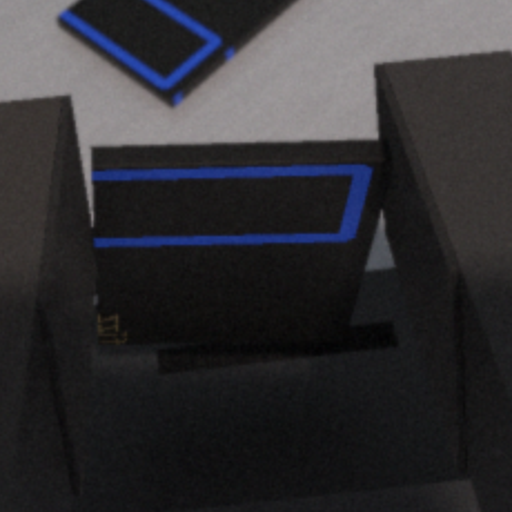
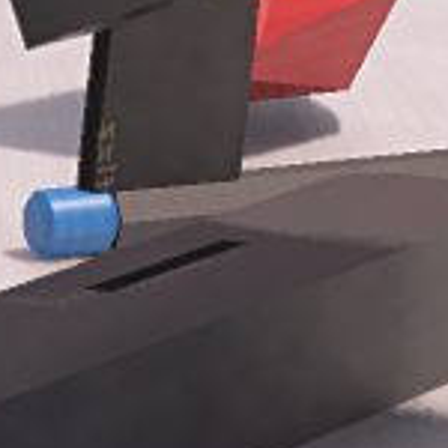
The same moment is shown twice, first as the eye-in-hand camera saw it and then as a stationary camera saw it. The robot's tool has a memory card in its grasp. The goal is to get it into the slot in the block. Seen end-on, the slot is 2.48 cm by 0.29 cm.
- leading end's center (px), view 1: (220, 333)
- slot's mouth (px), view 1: (275, 347)
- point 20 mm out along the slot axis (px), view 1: (267, 244)
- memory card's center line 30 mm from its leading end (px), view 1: (240, 165)
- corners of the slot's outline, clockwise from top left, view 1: (156, 349), (392, 320), (399, 346), (159, 375)
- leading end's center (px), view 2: (158, 185)
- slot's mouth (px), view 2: (168, 265)
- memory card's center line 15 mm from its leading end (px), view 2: (176, 26)
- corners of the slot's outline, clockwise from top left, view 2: (83, 288), (223, 239), (249, 242), (110, 292)
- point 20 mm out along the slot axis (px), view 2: (168, 57)
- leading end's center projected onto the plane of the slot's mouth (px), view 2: (158, 279)
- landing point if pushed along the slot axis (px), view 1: (226, 376)

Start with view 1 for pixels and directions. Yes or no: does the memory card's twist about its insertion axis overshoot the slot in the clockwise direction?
Yes

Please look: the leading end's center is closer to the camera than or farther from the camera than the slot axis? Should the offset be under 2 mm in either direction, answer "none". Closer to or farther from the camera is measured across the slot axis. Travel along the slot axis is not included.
closer

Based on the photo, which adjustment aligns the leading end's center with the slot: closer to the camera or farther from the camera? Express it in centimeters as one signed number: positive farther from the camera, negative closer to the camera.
0.27

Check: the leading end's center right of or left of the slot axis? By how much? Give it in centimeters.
left, 0.54 cm

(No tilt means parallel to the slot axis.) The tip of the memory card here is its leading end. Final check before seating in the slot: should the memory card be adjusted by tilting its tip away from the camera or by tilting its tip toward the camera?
It should be adjusted by tilting its tip 3° toward the camera.

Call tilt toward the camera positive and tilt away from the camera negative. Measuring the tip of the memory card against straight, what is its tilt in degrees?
-3°
